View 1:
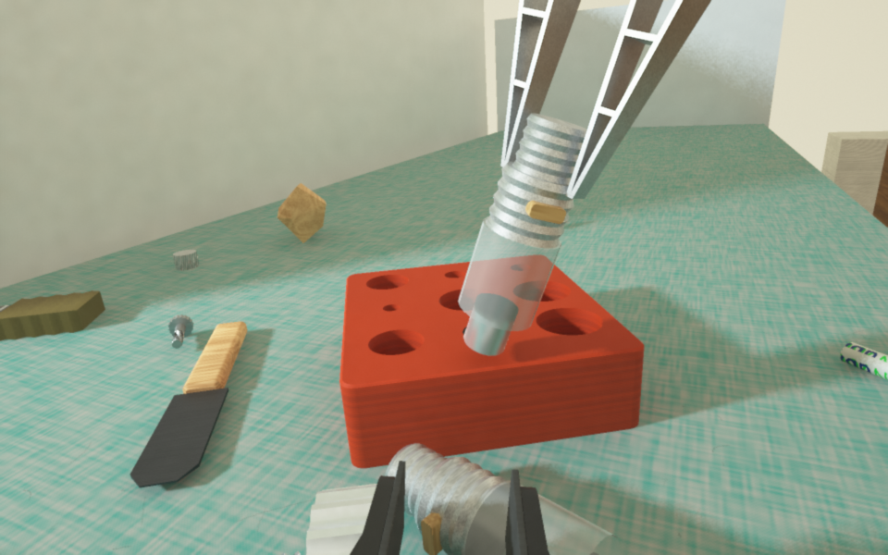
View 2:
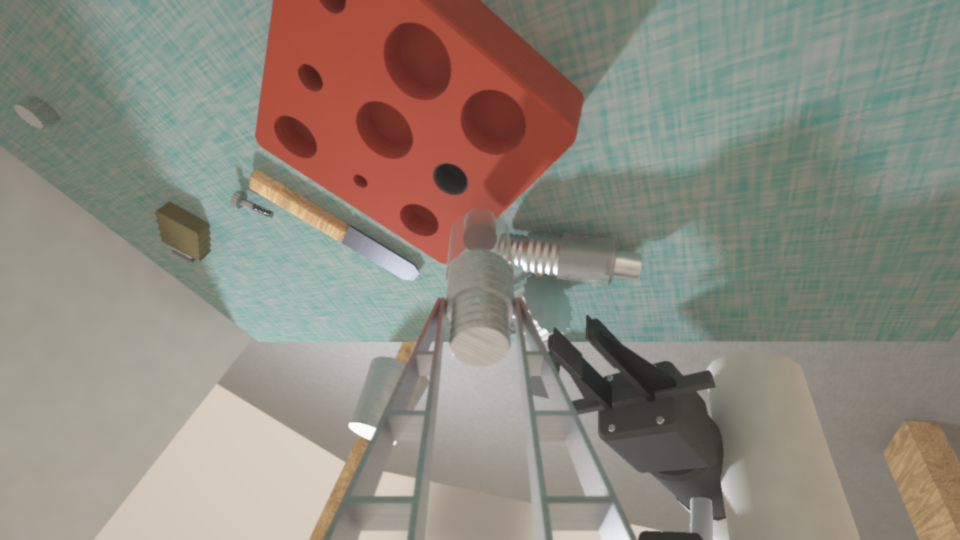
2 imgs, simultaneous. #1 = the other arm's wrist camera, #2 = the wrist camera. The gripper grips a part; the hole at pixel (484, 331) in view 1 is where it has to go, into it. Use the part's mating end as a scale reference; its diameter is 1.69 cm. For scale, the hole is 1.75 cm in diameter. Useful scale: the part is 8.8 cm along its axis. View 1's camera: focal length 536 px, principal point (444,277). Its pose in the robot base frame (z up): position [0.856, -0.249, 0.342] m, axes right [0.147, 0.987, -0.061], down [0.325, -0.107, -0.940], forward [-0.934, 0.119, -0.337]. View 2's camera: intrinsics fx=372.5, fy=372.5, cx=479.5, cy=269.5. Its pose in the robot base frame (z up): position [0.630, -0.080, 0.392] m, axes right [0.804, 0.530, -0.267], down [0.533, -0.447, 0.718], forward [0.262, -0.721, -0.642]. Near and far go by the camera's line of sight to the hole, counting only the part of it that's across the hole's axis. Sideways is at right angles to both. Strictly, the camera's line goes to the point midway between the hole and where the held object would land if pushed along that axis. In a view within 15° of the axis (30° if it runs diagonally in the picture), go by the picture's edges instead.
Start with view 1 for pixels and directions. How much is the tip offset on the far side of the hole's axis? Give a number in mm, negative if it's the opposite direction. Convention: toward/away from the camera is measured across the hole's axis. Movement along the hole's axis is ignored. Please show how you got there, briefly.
View 1: tip at (483,344), hole at (484,331)
View 2: tip at (480,220), hole at (450,179)
Let g be the gap along the axis, d the offset away from view 1's camera, and s the offset to the right in view 1
s ≈ -0.5 mm
In view 1 it looks -5.1 mm out along the axis: 0.9 g + 0.43 d = -5.1
In view 2 it looks 24.1 mm across the axis (right is positive): -0.95 d + 0.3 s = 24.1
Solving: g = 6.5 mm, d = -25.5 mm
Answer: -25.5

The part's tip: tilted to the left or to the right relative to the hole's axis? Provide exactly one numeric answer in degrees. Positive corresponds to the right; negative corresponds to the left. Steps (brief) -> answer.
Tip at (483,344)
50 mm back along its center line: (523,228)
If it were straight, that would be at (478,221)
The difference has a component of 44.5 px to the right
At about 2.77 px/mm, that's 44.5 / 2.77 = 16.1 mm
Its back end leans asin(16.1 / 50) = 19° that way, so its tip points to the left
Answer: -19

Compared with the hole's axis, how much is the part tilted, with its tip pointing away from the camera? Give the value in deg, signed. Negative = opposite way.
3
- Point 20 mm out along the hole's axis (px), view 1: (482,289)
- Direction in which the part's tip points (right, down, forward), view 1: [-0.26, 0.88, 0.39]
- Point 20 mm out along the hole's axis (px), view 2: (437,202)
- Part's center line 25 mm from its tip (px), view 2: (480,246)
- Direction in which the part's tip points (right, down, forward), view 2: [0.00, -0.60, 0.80]
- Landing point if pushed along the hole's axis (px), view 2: (483,213)
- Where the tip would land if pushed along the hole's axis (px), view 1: (484,358)
